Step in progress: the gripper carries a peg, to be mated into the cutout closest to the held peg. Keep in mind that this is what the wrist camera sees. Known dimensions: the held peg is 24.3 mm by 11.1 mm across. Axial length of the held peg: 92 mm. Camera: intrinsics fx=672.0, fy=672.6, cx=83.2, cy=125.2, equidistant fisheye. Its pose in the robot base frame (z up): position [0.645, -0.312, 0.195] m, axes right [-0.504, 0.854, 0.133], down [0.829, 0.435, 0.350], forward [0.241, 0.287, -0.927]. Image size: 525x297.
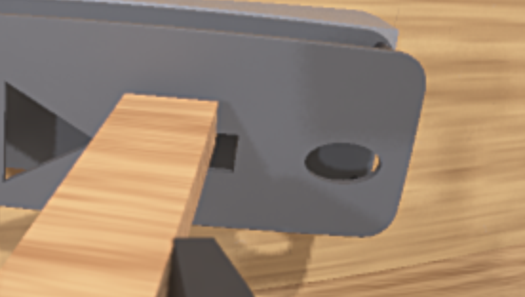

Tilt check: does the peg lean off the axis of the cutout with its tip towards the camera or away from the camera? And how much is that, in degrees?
Towards, 1°
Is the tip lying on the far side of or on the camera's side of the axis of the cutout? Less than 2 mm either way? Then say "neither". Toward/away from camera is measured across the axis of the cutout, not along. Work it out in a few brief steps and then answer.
Tip at (170, 117), cutout at (192, 150)
Gap along the axis ≈ 8.2 mm
Pushed straight in, it lands at (169, 108)
Its miss has a component of 44.4 px towards the camera
Scale that way ≈ 3.41 px/mm
Offset = 44.4 / 3.41 = 13.0 mm
Final answer: Camera's side
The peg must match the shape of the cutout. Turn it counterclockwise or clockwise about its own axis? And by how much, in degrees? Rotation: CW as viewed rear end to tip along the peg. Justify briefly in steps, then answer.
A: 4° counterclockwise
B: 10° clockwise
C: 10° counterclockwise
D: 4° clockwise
Across its tip, its midline runs from (124, 113) to (216, 122)
Matched to the cutout, that would run from (124, 110) to (216, 125)
So it's rolled about 4° counterclockwise
Final answer: D
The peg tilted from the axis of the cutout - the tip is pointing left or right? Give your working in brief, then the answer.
Tip at (170, 117)
50 mm back along its center line: (126, 209)
If it were straight, that would be at (174, 203)
The difference has a component of 48.6 px left
At about 5.17 px/mm, that's 48.6 / 5.17 = 9.4 mm
Its rear end leans asin(9.4 / 50) = 11° that way, so its tip points right
Final answer: Right
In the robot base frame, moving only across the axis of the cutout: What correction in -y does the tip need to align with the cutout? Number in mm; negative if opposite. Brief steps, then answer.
Move right ≈ 5.1 mm, along [-0.61, 0.76, 0.23]
Move away from the camera ≈ 13.0 mm, along [0.79, 0.62, 0.05]
y: 5.1 × 0.76 + 13.0 × 0.62 = 11.9 mm
Final answer: -11.9
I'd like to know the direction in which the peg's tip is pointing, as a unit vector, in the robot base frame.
[-0.23, 0.34, -0.91]
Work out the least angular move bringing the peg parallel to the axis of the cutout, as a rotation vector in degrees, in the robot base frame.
[-8, -7, -1]
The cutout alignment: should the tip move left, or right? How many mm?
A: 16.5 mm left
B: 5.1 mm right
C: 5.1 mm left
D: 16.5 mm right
B
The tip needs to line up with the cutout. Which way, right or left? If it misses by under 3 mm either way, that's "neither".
Right
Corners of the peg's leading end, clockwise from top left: (125, 93), (217, 102), (215, 142), (124, 133)
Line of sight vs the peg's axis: 23°
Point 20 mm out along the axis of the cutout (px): (195, 180)
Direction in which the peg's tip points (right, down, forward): [0.28, -0.37, 0.89]
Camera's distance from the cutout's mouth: 18.8 cm
